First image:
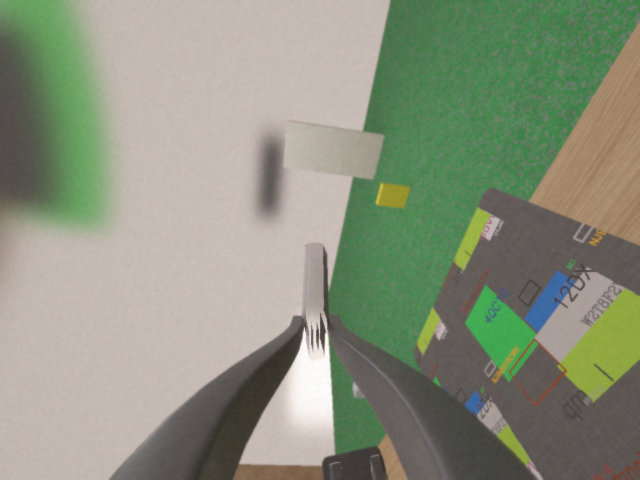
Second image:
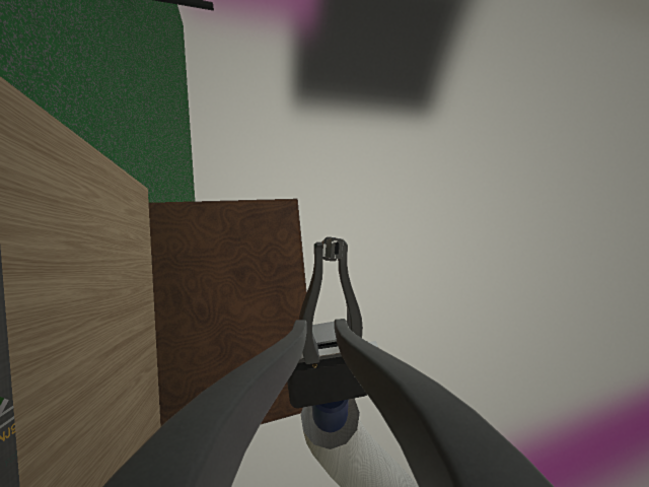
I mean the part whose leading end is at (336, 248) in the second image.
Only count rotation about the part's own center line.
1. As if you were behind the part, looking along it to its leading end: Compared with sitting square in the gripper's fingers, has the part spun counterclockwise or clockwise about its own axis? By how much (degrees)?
11 degrees counterclockwise
